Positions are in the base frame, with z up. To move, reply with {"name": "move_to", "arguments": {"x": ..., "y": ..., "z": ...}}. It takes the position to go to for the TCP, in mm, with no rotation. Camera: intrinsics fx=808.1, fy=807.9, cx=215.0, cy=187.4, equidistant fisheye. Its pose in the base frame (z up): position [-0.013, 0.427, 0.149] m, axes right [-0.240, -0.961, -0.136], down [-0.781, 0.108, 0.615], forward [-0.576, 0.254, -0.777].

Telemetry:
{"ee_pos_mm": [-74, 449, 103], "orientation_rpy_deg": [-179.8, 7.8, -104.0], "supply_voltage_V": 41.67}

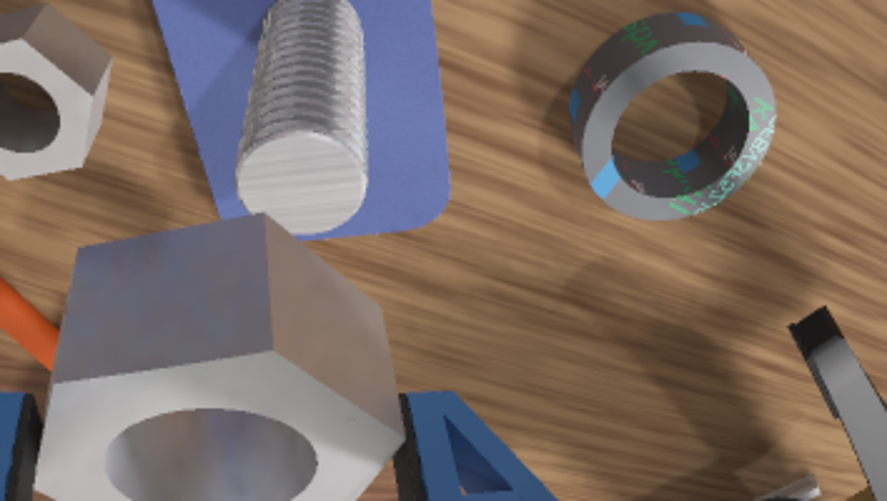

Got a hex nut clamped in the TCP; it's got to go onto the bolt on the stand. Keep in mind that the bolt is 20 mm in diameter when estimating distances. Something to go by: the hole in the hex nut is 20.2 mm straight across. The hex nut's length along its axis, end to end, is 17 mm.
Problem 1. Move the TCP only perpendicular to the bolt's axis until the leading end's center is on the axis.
{"name": "move_to", "arguments": {"x": -82, "y": 443, "z": 103}}
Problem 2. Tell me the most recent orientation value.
[-179.8, 7.8, -104.0]
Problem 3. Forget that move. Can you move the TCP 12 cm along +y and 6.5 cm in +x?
{"name": "move_to", "arguments": {"x": -9, "y": 569, "z": 103}}
